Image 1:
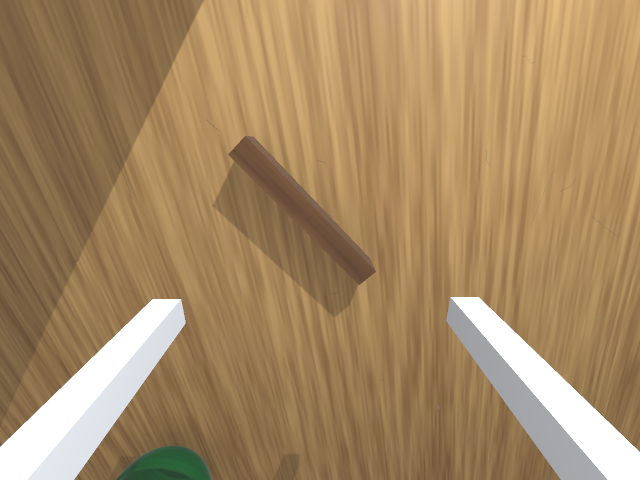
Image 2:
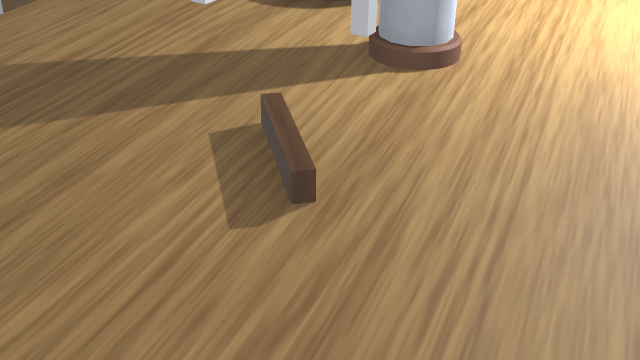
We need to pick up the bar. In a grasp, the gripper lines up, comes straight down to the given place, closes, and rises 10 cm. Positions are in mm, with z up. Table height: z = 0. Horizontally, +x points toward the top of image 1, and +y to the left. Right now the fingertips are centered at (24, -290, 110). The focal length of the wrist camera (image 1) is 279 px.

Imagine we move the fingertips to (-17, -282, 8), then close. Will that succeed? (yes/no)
no
